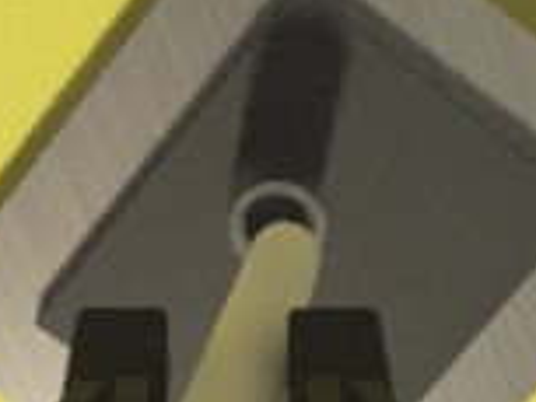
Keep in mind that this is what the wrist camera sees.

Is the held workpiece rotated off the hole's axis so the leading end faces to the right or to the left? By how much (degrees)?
right, 11°
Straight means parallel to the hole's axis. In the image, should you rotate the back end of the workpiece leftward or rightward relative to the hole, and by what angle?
Rightward, 11°
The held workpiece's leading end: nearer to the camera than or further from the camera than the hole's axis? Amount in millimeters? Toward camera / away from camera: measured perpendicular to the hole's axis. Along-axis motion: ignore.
nearer, 3.8 mm
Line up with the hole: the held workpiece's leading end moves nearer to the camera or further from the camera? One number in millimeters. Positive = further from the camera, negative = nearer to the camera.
+3.8
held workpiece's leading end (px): [286, 254]
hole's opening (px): [277, 227]
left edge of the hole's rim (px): [243, 231]
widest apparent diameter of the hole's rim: 67 px
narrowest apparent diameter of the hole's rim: 63 px
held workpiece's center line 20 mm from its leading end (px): [261, 320]
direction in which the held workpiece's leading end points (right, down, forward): [0.18, -0.22, 0.96]
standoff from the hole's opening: 20.8 mm
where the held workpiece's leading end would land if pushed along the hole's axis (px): [279, 202]
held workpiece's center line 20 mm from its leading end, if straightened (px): [294, 320]
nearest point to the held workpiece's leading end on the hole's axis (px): [283, 283]
